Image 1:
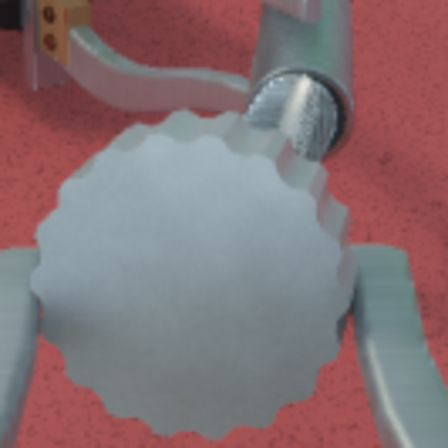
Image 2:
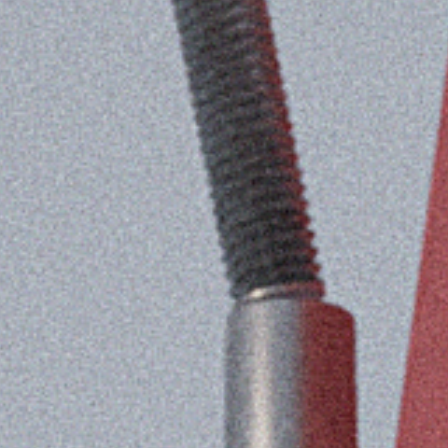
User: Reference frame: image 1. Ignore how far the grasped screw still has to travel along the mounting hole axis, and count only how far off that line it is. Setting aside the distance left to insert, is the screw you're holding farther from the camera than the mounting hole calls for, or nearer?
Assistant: Nearer
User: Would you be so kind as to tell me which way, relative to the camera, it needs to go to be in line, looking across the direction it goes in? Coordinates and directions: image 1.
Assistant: Away from the camera
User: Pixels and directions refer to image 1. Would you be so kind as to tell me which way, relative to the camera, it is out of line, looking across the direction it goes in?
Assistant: Toward the camera
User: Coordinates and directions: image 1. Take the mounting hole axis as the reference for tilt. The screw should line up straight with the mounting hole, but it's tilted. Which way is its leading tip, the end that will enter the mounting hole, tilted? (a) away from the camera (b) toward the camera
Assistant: a
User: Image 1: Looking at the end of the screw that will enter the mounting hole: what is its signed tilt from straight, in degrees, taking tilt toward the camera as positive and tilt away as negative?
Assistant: -11°
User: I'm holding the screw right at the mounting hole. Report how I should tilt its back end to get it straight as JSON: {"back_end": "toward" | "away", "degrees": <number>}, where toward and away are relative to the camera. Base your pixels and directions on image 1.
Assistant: {"back_end": "away", "degrees": 11}
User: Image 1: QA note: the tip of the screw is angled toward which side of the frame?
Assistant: Right
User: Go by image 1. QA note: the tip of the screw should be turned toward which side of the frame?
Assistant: Left
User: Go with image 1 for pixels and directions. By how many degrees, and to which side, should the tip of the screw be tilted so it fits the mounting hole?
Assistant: 7° to the left
